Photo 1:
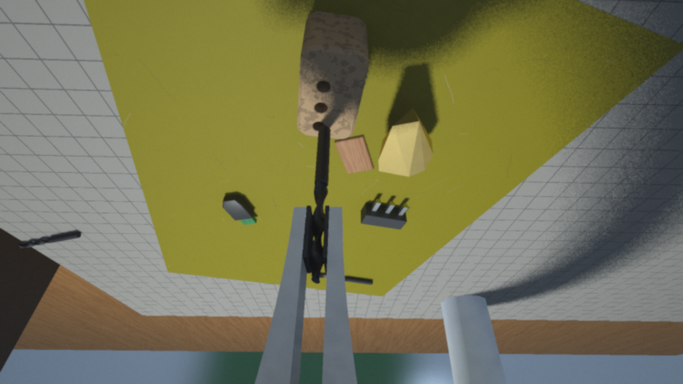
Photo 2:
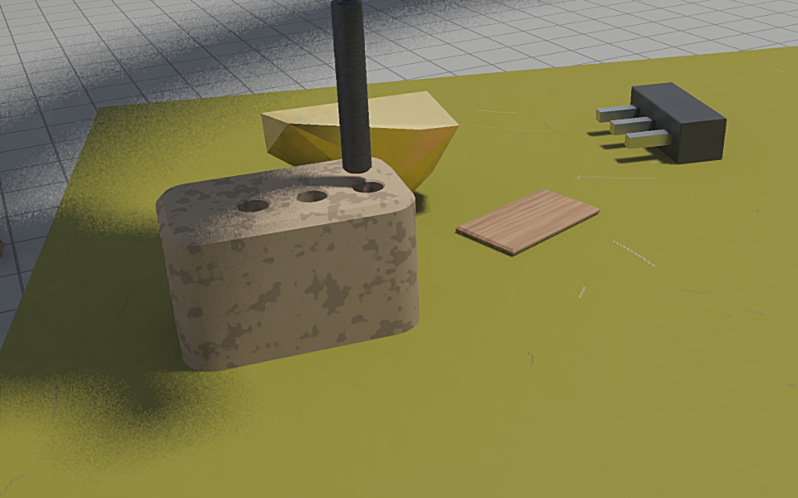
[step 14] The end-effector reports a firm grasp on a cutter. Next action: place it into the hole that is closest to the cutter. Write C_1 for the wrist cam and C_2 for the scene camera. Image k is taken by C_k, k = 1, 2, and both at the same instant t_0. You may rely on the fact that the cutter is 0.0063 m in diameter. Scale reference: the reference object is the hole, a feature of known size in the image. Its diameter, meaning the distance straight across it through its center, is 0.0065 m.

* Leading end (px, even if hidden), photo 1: [324, 129]
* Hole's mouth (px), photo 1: [318, 126]
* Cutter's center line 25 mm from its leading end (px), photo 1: [322, 166]
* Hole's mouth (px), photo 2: [368, 186]
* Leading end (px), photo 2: [357, 169]
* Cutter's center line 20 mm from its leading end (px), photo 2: [351, 78]
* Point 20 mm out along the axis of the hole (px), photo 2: [362, 95]
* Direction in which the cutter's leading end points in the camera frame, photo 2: [0.04, 0.89, 0.45]
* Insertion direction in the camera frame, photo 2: [0.04, 0.89, 0.45]
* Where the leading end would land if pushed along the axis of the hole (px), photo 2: [358, 181]
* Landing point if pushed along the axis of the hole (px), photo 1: [324, 125]

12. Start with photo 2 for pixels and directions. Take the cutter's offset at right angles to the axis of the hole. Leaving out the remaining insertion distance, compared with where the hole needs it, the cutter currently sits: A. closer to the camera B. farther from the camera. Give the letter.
B
